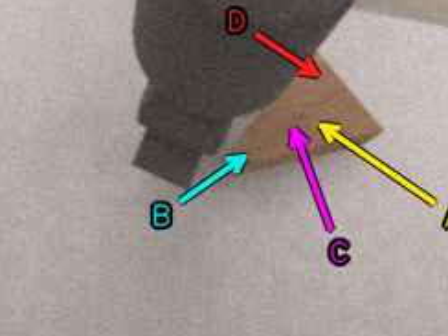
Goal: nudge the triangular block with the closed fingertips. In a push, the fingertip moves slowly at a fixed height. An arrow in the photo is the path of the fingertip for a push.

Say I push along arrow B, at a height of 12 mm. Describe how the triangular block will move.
It slides along with almost no turn.
